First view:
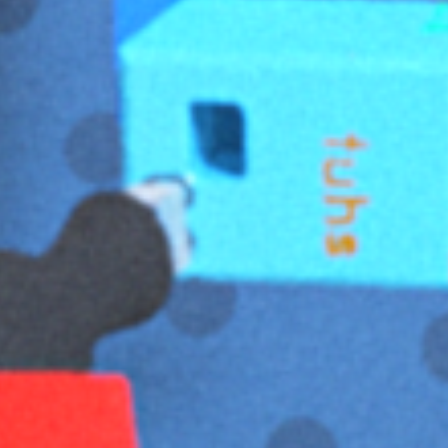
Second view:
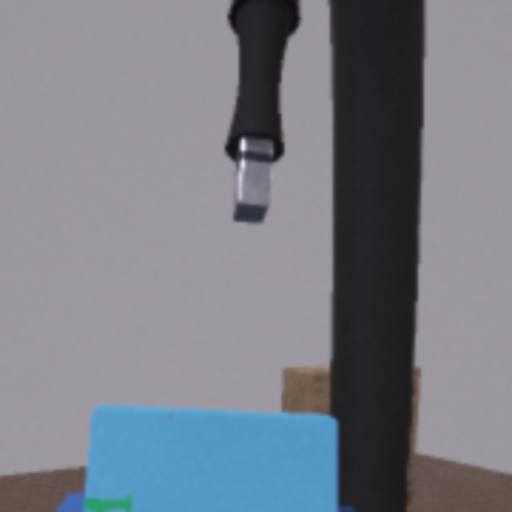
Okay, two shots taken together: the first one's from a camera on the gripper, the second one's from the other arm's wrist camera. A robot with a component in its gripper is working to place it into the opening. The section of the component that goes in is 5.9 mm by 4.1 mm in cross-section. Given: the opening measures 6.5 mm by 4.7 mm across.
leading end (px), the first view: (158, 226)
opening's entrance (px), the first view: (215, 142)
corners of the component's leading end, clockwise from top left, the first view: (124, 185), (182, 183), (191, 266), (133, 268)
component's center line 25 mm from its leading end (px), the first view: (27, 332)
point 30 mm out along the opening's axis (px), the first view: (104, 256)
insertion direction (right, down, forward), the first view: [0.04, -0.25, 0.97]
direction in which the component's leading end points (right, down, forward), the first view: [0.07, -0.21, 0.98]
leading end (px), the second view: (250, 213)
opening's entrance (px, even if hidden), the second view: (264, 425)
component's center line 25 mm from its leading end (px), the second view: (263, 36)
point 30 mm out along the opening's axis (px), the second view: (272, 196)
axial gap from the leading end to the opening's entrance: 26.8 mm
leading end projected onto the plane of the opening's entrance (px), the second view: (241, 421)
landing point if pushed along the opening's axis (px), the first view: (249, 128)
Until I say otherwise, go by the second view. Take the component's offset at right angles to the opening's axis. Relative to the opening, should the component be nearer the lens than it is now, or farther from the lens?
Farther
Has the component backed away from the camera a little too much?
No
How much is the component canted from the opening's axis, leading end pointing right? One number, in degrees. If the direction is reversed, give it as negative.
-2
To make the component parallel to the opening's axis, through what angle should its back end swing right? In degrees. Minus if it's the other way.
-2
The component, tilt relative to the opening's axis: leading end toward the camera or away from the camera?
away
